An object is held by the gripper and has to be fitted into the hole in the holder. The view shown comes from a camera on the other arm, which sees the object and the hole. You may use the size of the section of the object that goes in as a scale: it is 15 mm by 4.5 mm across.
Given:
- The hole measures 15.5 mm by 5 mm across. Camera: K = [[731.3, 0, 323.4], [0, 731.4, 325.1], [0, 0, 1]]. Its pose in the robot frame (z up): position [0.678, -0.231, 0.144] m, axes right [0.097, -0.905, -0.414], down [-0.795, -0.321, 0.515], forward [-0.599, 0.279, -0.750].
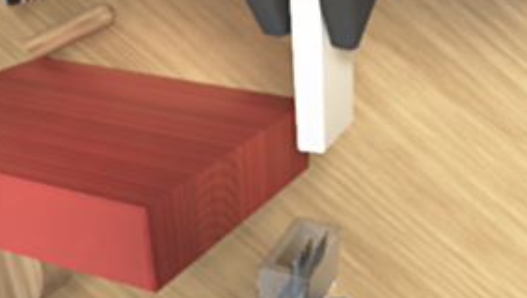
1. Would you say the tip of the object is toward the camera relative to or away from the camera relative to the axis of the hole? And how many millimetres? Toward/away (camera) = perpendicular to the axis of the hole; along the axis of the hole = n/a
away, 3.1 mm

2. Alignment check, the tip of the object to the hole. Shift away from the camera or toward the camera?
toward

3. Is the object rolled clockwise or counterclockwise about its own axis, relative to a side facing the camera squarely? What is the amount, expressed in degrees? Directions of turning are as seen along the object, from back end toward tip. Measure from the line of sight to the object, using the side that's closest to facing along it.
clockwise, 21.3°

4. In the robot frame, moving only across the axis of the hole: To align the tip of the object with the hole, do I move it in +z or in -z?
+z

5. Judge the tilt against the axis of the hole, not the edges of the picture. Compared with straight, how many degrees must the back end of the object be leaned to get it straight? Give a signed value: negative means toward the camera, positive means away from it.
-3.3°

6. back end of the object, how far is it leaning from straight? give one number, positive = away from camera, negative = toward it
+3.3°

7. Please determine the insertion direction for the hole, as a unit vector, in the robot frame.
[-1.00, -0.01, -0.05]

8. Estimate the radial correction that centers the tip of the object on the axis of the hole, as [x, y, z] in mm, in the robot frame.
[-0.2, 1.6, 4.1]

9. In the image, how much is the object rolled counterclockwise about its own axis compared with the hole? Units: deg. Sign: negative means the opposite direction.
-1.9

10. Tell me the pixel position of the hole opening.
[302, 245]

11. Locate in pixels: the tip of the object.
[326, 135]

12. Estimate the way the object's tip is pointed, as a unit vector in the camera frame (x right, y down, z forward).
[0.03, 0.81, 0.59]

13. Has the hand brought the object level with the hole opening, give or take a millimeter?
no

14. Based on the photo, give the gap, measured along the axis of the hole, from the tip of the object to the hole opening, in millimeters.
20.5 mm

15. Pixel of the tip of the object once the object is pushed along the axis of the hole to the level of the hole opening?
[319, 237]

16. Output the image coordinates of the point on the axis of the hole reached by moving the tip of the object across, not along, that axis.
[307, 142]
